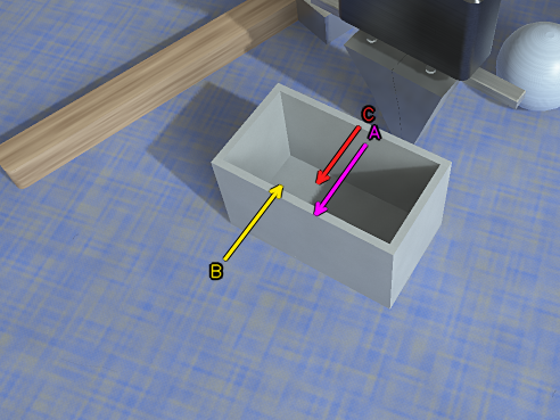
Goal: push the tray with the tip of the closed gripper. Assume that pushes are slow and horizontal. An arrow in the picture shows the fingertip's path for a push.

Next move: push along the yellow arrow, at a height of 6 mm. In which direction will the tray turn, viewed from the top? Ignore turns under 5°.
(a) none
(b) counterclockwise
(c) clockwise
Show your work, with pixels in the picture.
The push goes from (225, 259) to (280, 186).
In the picture, it goes mostly up.
The center of mass is at (334, 200). Projected to the push's height, it's at (335, 218).
The push's line passes left of the center of mass.
Pushing up, left of the center of mass, turns it clockwise.
Answer: c
